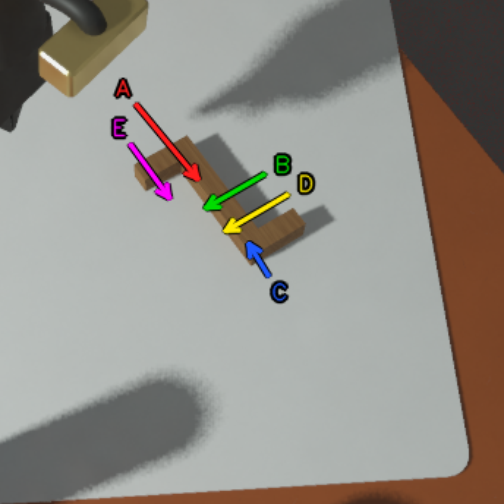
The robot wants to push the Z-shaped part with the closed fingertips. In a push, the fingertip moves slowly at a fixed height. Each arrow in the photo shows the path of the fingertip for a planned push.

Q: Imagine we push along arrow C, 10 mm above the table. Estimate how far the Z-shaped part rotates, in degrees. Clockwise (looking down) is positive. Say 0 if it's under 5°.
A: 0

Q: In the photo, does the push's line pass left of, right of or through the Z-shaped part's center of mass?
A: Through it

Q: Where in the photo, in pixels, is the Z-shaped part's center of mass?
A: (218, 199)

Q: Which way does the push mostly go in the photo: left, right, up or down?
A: up

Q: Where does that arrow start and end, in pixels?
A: From (268, 275) to (248, 244)
